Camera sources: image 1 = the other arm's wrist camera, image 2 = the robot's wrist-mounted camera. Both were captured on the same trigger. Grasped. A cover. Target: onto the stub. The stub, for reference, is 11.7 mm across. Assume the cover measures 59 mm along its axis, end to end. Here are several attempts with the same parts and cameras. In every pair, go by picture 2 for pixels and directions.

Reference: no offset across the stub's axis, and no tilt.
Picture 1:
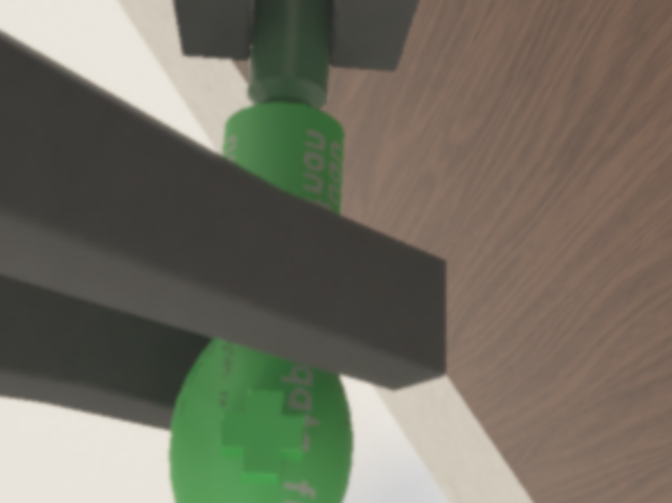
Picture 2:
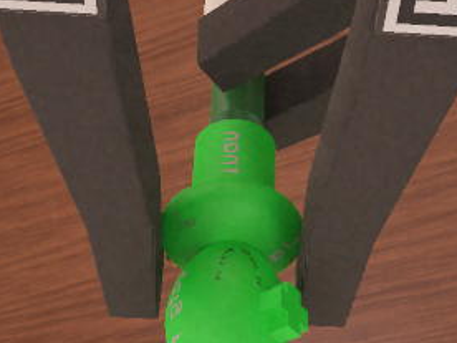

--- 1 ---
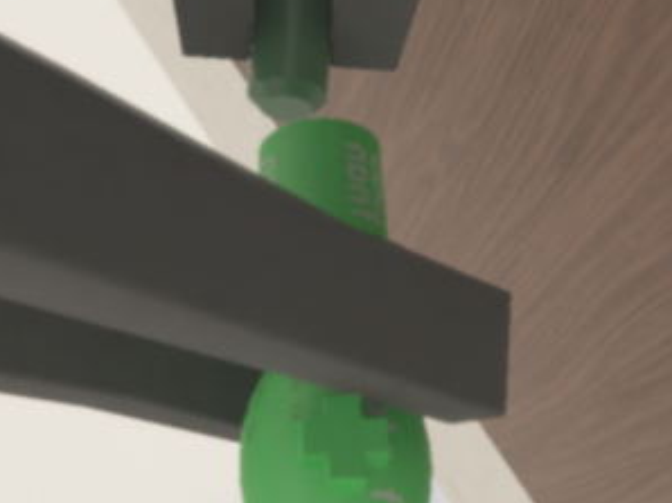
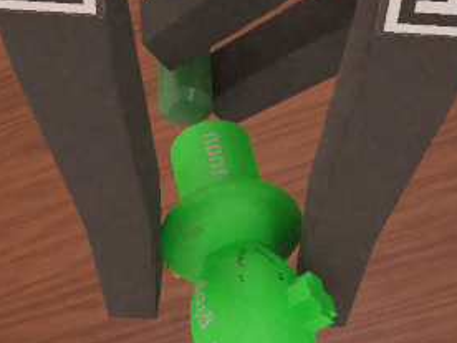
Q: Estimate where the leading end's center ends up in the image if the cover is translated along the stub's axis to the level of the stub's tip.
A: (209, 122)
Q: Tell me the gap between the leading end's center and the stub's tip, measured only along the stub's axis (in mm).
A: 7.5 mm

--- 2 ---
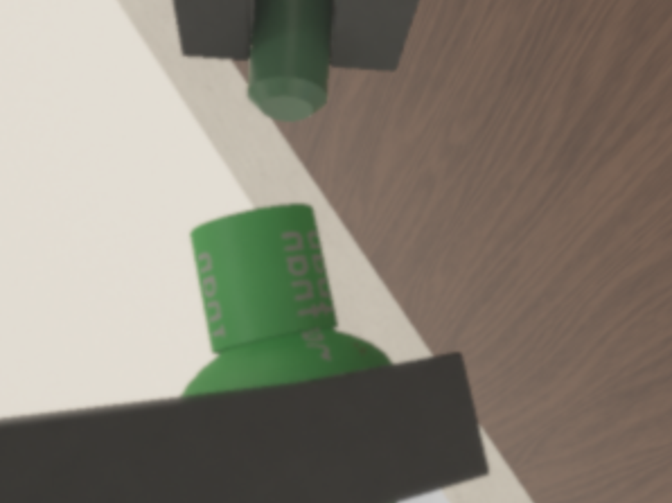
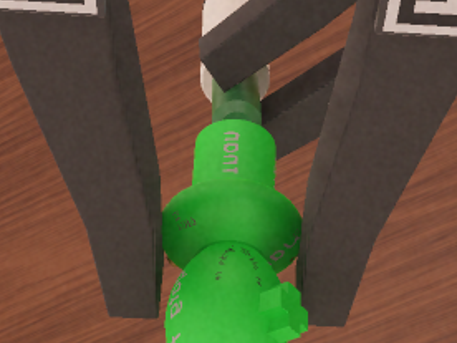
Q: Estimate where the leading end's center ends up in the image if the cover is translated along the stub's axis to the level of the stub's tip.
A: (234, 111)
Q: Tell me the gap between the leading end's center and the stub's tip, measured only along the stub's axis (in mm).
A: 18.1 mm

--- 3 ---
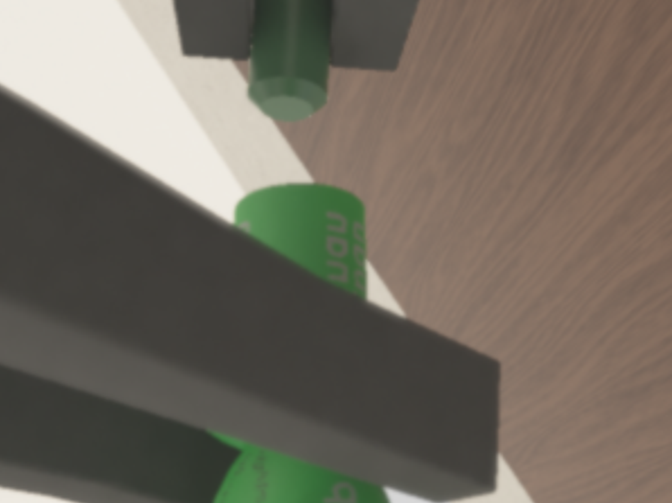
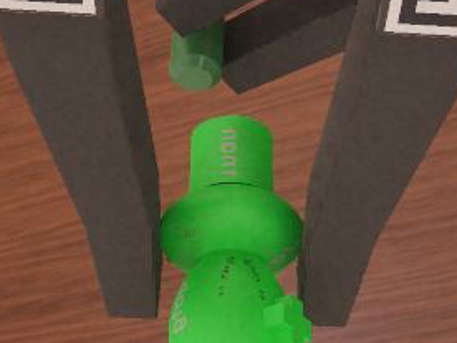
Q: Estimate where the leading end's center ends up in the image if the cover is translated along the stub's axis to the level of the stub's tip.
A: (235, 71)
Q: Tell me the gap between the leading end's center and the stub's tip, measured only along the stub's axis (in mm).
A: 19.3 mm

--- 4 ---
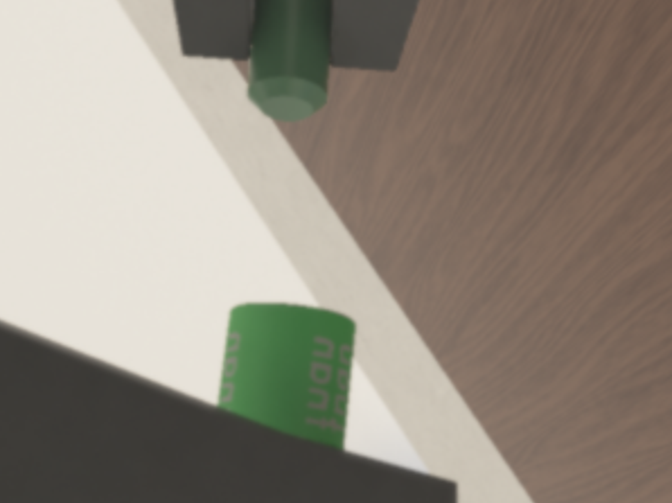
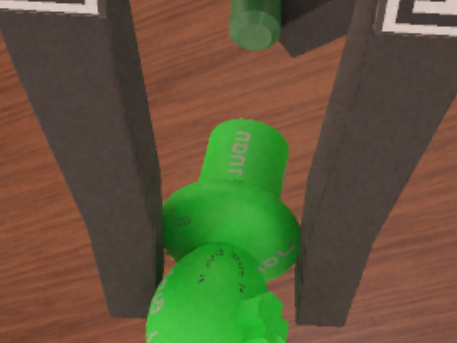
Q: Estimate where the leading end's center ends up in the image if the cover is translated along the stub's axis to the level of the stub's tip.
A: (252, 49)
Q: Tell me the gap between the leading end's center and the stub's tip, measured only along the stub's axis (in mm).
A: 30.0 mm
